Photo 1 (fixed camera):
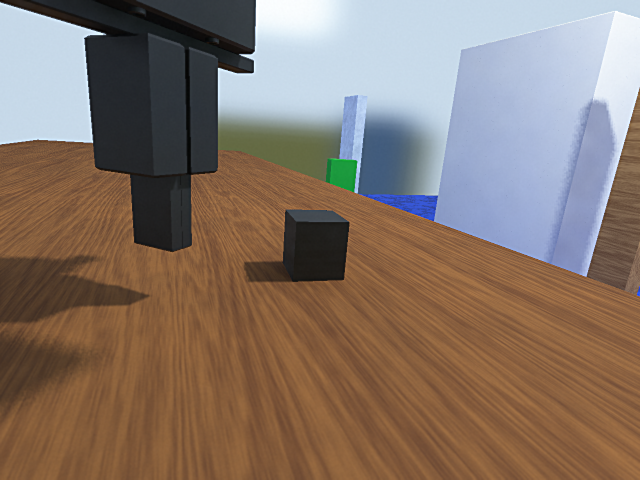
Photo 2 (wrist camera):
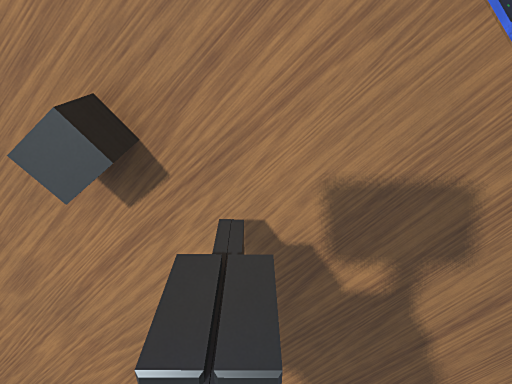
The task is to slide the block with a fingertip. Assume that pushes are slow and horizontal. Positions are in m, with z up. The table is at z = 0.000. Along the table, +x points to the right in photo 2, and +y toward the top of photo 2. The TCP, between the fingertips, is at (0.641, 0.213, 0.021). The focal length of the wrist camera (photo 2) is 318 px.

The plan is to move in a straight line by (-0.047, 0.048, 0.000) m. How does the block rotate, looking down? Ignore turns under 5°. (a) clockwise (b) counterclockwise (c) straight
b

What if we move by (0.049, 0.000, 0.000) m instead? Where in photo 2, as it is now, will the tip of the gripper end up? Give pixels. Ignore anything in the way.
(342, 237)

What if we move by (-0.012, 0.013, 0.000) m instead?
(203, 211)

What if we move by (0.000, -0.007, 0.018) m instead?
(229, 277)

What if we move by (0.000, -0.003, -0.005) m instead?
(233, 237)
